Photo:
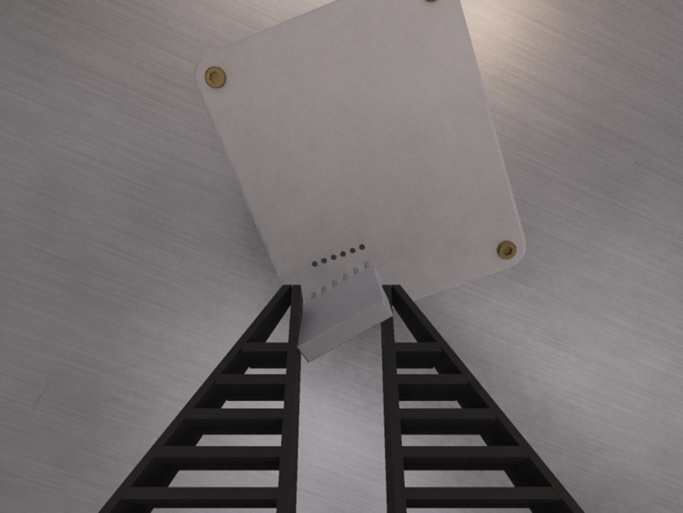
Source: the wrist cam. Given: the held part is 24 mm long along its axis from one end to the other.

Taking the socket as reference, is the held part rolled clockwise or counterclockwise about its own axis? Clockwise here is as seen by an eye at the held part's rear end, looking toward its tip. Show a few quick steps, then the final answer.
Across its tip, its midline runs from [312, 294] to [367, 262]
Matched to the socket, that would run from [309, 289] to [370, 267]
So it's rolled about 11° counterclockwise
Final answer: counterclockwise
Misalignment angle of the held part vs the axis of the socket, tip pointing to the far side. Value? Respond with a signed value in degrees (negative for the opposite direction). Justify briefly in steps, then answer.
If it were straight, the held part would be seen about 20° from end-on
It's seen about 22° from end-on
Its rear end leans 22 - 20 = 2° to the far side, so its tip points to the near side
Final answer: -2
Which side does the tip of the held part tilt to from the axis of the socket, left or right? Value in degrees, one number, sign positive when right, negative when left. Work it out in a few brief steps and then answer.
Tip at [339, 278]
20 mm back along its center line: [343, 322]
If it were straight, that would be at [340, 320]
The difference has a component of 2.8 px right
At about 5.91 px/mm, that's 2.8 / 5.91 = 0.5 mm
Its rear end leans asin(0.5 / 20) = 1° that way, so its tip points left
Final answer: -1
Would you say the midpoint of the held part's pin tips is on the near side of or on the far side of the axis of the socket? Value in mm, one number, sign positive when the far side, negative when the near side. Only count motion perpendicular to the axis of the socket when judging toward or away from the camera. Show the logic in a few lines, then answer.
Tip at [339, 278], socket at [338, 256]
Gap along the axis ≈ 23.7 mm
Pushed straight in, it lands at [339, 245]
Its miss has a component of 10.2 px to the near side
Scale that way ≈ 3.82 px/mm
Offset = 10.2 / 3.82 = 2.7 mm
Final answer: -2.7
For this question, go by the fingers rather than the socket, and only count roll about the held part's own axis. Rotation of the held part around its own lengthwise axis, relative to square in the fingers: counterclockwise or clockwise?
counterclockwise
